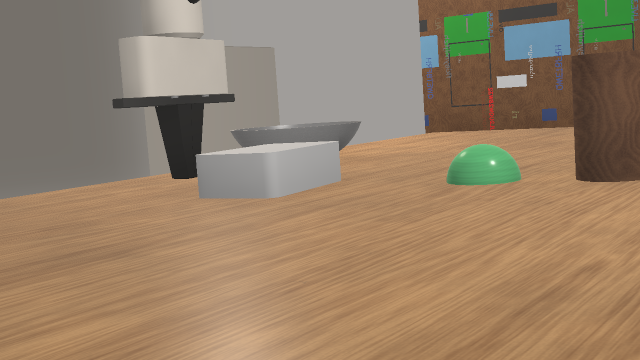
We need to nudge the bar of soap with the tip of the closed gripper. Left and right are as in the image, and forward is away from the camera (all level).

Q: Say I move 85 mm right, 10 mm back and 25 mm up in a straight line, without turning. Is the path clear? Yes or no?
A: No
